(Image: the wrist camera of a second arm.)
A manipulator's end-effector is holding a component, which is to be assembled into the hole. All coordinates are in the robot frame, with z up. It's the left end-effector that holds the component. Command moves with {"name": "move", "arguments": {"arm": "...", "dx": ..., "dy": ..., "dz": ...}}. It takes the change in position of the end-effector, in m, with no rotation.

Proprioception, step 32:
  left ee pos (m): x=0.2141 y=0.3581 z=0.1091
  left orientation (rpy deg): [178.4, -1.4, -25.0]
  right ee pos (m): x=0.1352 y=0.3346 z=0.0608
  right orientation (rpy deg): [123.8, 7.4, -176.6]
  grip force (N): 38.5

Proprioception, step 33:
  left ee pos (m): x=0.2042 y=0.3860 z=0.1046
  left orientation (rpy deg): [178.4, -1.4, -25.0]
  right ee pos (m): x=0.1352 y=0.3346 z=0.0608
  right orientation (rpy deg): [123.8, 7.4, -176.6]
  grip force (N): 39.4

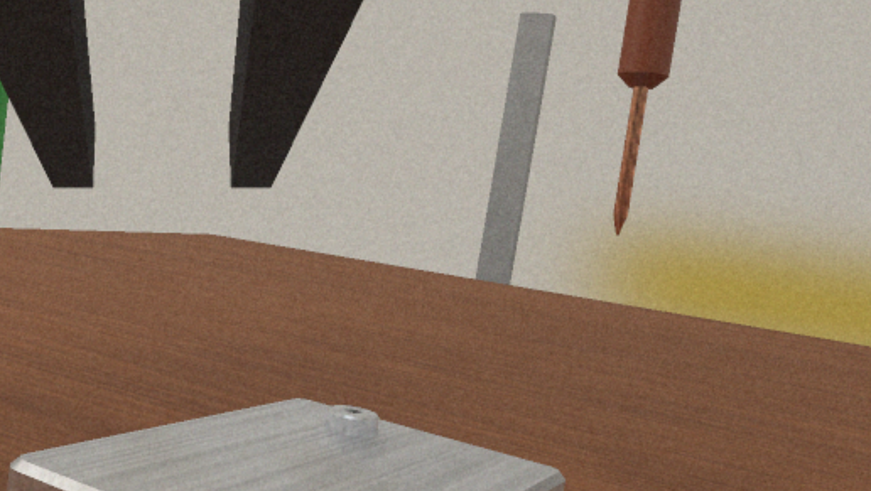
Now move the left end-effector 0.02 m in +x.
{"name": "move", "arguments": {"arm": "left", "dx": 0.0200, "dy": 0.0000, "dz": 0.0000}}

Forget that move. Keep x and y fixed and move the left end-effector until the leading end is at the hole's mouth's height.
{"name": "move", "arguments": {"arm": "left", "dx": 0.0000, "dy": 0.0000, "dz": -0.0312}}
